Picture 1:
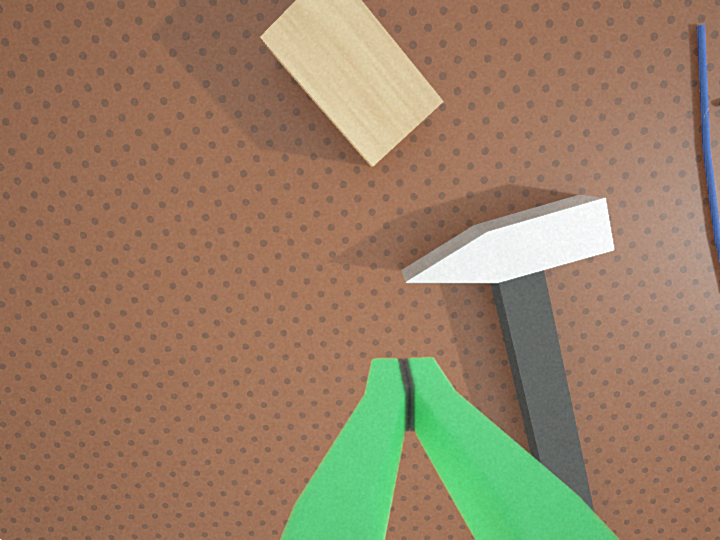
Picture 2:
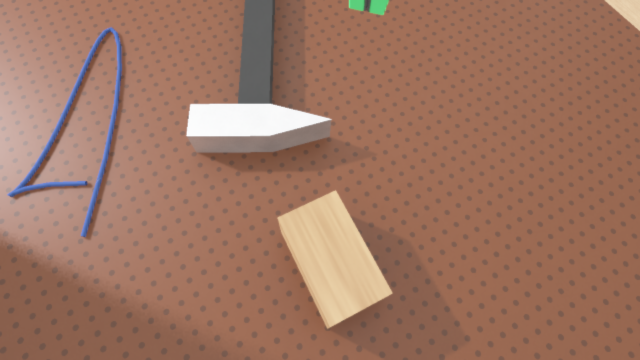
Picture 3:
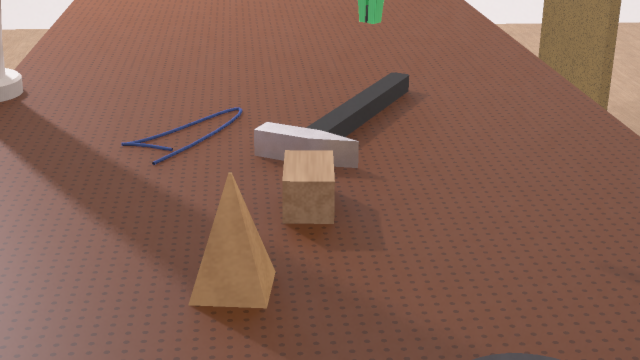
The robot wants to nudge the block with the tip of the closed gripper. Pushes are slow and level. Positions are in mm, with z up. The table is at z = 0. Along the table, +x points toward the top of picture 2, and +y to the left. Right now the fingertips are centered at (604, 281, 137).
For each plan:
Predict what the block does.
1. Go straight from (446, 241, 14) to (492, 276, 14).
It slides along with almost no turn.
